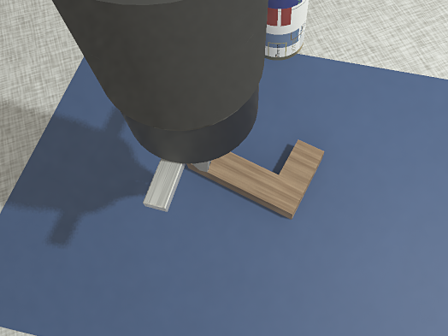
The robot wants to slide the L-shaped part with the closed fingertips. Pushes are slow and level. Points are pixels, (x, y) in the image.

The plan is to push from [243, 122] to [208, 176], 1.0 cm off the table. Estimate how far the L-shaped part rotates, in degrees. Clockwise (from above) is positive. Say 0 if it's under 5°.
-30
